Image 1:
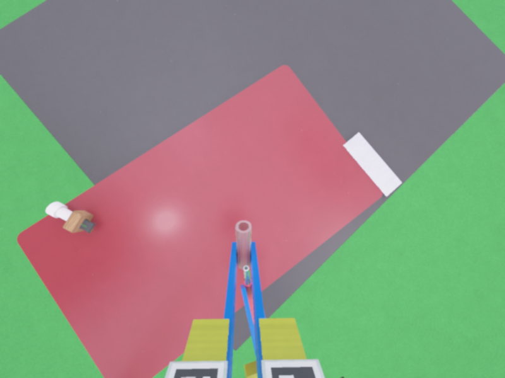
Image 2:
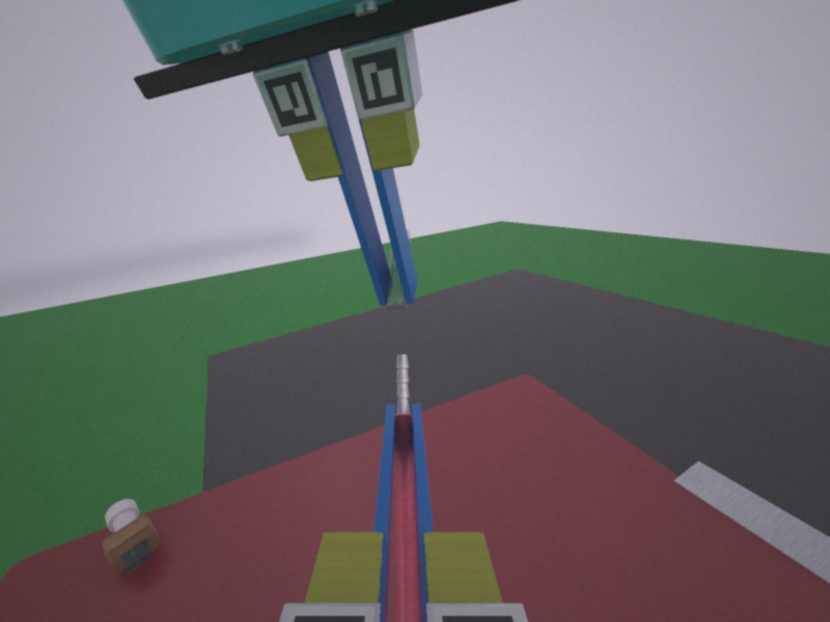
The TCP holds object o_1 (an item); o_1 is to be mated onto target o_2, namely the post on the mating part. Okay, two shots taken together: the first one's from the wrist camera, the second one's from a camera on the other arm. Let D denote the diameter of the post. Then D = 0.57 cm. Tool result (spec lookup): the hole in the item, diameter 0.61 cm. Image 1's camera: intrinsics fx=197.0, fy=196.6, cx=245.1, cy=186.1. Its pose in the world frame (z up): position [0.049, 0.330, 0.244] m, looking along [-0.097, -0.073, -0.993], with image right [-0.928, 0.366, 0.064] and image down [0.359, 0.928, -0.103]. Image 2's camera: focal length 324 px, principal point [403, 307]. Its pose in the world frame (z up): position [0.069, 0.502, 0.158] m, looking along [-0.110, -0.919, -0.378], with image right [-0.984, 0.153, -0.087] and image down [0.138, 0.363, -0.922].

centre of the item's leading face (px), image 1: [243, 263]
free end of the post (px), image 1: [246, 268]
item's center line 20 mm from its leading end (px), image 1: [243, 246]
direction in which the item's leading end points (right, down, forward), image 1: [0.00, 0.78, 0.63]
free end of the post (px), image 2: [402, 355]
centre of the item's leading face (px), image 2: [396, 308]
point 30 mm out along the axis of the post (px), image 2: [401, 293]
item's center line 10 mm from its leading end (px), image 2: [397, 287]
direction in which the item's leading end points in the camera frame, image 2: [-0.05, 0.92, -0.38]
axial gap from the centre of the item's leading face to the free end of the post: 20.1 mm
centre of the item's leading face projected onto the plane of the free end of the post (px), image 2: [397, 352]
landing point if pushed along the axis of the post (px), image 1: [245, 276]

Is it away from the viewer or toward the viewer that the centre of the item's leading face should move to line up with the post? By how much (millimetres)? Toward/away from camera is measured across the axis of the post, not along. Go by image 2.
6.5 mm away

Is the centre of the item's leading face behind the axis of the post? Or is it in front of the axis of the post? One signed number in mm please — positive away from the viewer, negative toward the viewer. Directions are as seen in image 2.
-6.5

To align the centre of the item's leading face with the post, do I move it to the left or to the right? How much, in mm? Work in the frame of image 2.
2.2 mm right

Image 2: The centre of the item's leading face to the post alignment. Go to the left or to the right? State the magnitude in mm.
2.2 mm right

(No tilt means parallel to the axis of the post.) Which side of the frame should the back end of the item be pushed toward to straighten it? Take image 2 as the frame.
Left

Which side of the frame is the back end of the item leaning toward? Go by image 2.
Right
